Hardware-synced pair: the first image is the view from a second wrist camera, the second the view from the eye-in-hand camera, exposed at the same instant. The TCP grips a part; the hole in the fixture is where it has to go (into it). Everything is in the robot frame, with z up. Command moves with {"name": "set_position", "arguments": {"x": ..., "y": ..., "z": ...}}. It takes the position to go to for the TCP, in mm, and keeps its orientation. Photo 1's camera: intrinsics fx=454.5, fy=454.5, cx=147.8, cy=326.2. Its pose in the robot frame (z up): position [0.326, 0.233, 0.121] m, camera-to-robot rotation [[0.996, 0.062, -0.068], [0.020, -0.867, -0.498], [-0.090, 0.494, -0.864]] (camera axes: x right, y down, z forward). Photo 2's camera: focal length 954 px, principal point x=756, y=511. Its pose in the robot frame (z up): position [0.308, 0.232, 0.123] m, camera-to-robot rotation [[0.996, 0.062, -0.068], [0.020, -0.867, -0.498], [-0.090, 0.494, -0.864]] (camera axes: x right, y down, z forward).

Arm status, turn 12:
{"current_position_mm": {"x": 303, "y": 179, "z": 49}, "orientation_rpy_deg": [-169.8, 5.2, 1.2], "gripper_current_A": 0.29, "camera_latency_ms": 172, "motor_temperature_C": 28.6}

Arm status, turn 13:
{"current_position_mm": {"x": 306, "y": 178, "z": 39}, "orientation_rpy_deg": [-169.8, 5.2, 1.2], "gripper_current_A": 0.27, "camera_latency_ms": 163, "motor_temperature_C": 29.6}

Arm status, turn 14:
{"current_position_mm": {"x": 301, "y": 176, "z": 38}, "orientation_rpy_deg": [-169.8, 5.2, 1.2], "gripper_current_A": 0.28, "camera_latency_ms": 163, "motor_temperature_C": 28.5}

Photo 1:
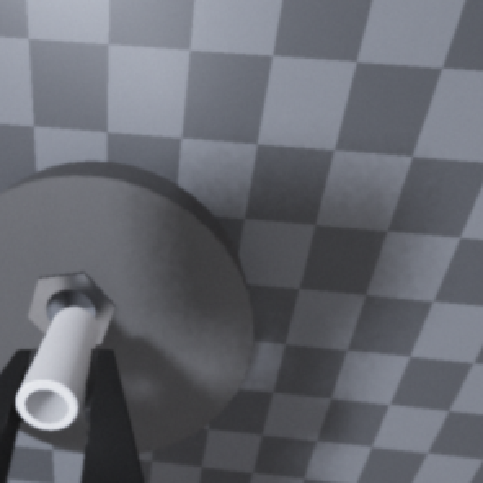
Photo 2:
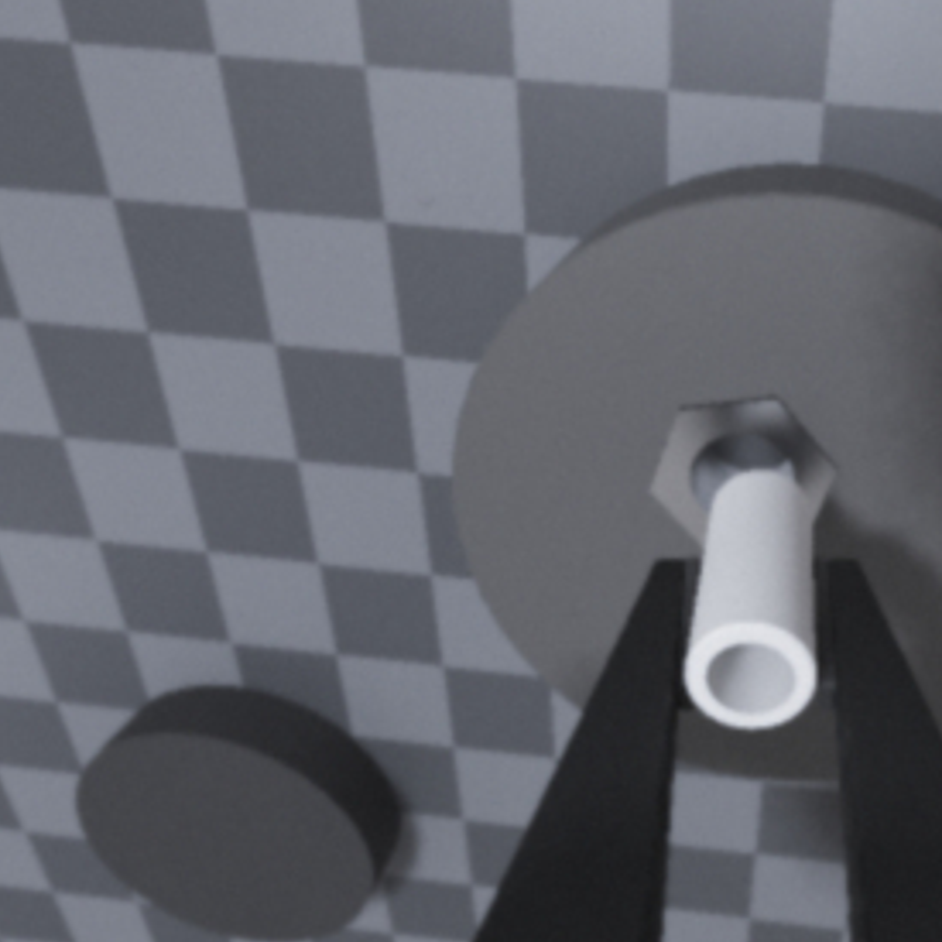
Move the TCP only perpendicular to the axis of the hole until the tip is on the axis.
{"name": "set_position", "arguments": {"x": 298, "y": 176, "z": 38}}

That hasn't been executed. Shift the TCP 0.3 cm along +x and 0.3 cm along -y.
{"name": "set_position", "arguments": {"x": 304, "y": 173, "z": 38}}
